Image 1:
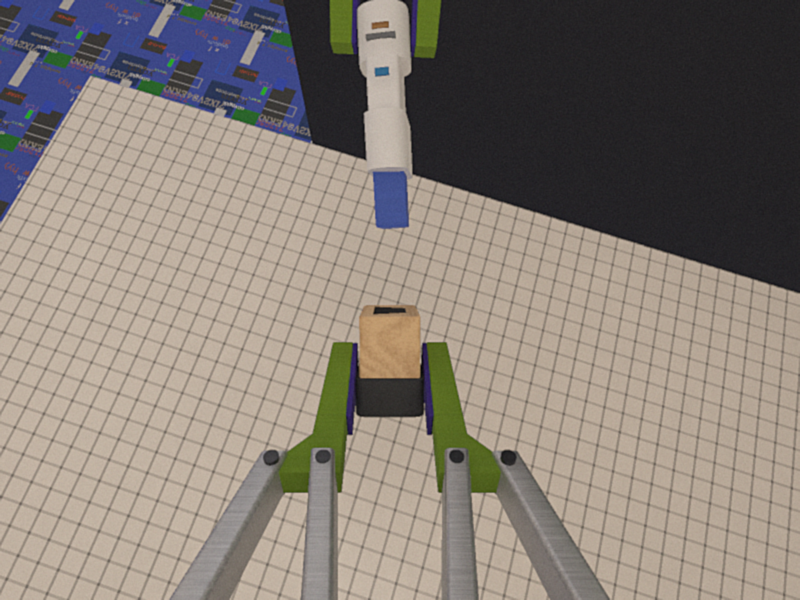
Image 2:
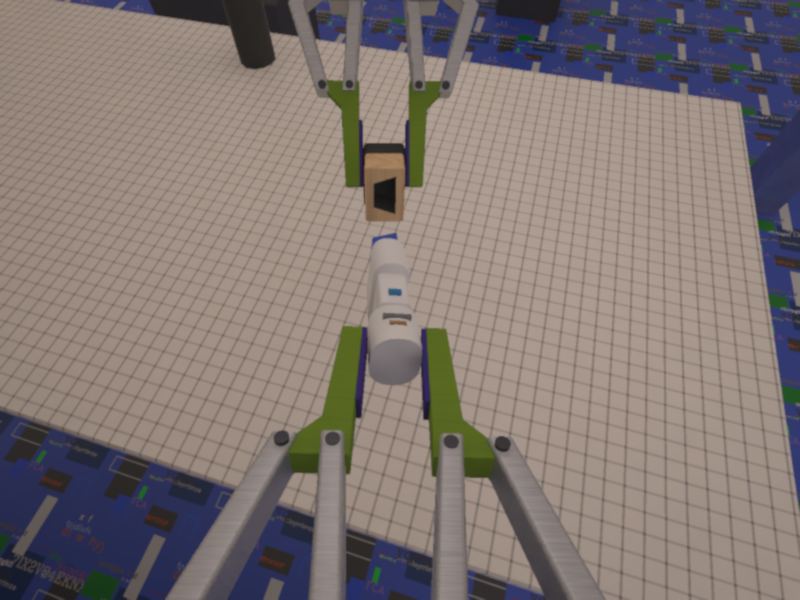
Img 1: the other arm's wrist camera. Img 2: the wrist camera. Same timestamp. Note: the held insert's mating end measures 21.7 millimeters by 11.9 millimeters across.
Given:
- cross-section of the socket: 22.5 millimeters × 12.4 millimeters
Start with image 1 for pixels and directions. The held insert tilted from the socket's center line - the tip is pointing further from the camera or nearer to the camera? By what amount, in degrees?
Nearer, 0.1°
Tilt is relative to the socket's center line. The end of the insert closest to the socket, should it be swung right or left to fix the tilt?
It should be swung left.
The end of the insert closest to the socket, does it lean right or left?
It leans right.
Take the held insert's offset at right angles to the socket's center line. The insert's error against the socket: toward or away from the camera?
Away
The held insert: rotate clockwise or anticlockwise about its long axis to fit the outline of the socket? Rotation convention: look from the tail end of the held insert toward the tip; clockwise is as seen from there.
Anticlockwise
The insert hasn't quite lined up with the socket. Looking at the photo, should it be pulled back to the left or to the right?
It should be pulled back to the left.
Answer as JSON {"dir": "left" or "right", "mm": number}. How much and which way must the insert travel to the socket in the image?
{"dir": "left", "mm": 1.6}
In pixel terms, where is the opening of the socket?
(389, 310)
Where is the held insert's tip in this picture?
(393, 227)
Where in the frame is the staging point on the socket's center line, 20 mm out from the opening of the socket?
(389, 258)
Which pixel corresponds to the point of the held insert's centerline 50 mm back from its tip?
(387, 102)
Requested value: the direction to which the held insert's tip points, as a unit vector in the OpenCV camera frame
[0.05, 0.99, 0.11]
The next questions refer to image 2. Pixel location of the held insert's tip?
(382, 249)
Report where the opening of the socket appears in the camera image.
(384, 195)
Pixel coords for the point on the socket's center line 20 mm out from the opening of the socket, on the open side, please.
(385, 212)
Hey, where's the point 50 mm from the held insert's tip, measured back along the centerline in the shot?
(389, 309)
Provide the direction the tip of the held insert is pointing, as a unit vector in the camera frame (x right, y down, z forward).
[-0.07, -0.60, 0.80]
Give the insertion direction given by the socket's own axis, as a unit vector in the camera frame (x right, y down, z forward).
[-0.02, -0.60, 0.80]
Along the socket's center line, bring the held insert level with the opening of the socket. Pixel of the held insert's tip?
(381, 220)
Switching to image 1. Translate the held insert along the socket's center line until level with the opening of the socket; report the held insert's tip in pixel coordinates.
(393, 305)
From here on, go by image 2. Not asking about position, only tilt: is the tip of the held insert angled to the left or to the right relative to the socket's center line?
Left
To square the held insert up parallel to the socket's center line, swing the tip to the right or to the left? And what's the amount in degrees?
Right, 2.9°
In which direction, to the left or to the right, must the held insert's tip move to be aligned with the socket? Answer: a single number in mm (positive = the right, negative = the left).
2.0
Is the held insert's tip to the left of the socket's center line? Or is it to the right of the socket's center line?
Left
